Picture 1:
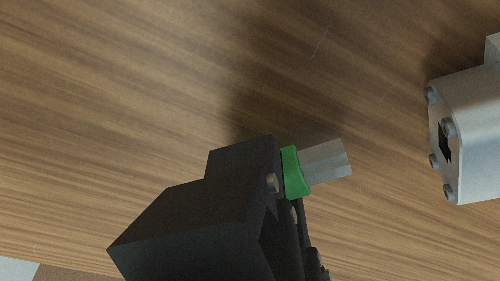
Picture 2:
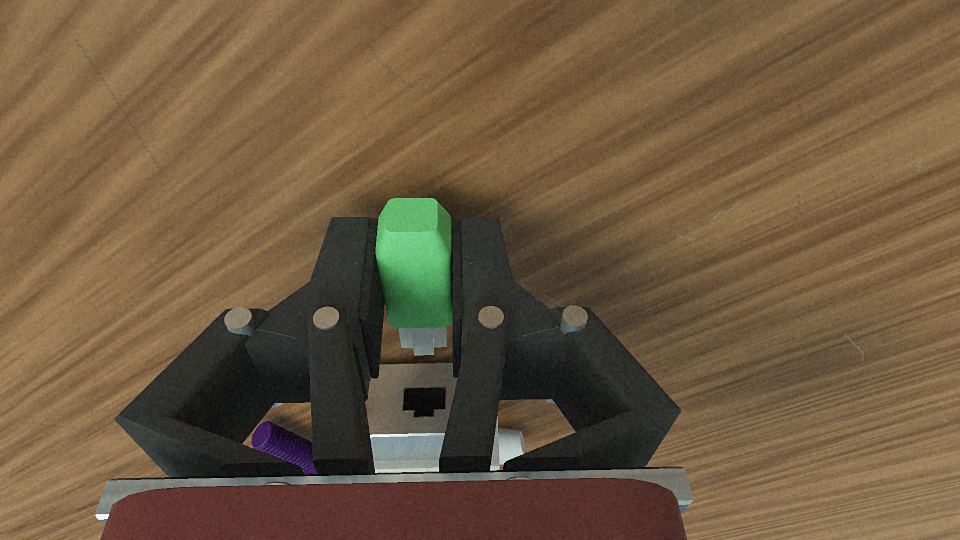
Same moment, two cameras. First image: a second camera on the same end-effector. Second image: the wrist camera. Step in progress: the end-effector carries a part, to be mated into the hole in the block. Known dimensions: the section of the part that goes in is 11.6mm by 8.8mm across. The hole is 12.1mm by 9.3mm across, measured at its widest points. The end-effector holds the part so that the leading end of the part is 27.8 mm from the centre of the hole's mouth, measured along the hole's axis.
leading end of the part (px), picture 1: [346, 155]
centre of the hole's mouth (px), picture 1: [443, 142]
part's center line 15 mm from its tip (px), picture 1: [302, 169]
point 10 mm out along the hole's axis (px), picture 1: [407, 151]
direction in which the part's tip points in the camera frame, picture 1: [0.92, -0.31, -0.24]
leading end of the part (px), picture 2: [424, 336]
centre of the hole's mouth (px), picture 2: [424, 398]
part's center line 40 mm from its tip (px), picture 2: [414, 239]
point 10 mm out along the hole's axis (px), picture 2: [421, 380]
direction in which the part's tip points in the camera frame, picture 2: [-0.03, 0.61, 0.79]
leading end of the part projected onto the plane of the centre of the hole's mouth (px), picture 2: [432, 391]
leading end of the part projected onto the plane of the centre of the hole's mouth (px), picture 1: [439, 132]
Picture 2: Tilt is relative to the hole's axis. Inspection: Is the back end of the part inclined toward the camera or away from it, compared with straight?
The back end is inclined 5° toward the camera.
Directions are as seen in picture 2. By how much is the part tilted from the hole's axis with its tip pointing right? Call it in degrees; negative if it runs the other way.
-1
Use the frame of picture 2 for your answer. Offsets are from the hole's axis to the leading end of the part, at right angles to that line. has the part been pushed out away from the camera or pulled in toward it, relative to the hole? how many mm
pushed out away from the camera, 2 mm
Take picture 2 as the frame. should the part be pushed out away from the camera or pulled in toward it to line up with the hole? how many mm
pulled in toward the camera, 2 mm
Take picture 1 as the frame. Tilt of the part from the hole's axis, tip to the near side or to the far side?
far side
